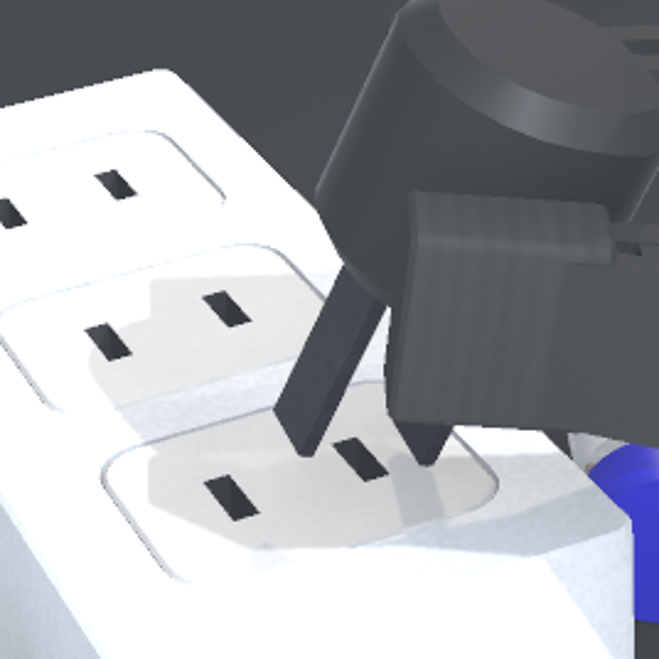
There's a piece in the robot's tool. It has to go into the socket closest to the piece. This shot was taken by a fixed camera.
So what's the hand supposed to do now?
Swing the piece's rear end 26 degrees to the left and 3 degrees further from the camera, pivoting on its leading end. Shift the piece 5.2 mm to the left. Then guide it straight in.

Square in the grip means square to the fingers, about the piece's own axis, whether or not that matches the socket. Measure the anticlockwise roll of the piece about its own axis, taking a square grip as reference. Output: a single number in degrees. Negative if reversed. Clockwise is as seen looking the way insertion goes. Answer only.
22

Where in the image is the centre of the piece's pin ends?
(351, 441)

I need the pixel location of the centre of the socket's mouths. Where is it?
(296, 478)

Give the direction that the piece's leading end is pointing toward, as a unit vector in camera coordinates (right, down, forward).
[-0.36, 0.77, 0.53]

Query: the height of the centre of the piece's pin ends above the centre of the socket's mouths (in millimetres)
3.4 mm

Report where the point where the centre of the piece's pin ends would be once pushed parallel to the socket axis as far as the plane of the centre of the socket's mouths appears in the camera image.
(354, 473)
